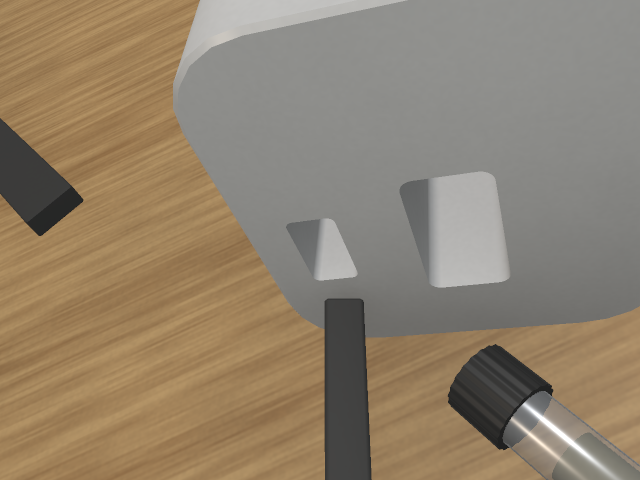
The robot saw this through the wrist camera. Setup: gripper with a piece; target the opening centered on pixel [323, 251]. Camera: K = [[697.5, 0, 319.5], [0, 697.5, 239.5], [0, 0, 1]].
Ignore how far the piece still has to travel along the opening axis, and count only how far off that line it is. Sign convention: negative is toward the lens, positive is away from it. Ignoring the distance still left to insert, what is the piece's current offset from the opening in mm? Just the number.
14.0
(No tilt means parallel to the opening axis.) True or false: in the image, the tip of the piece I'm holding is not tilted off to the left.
False
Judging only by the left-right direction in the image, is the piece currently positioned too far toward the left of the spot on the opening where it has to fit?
No
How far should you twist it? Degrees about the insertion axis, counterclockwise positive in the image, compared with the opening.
+17
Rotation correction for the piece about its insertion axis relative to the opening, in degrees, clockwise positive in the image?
-17
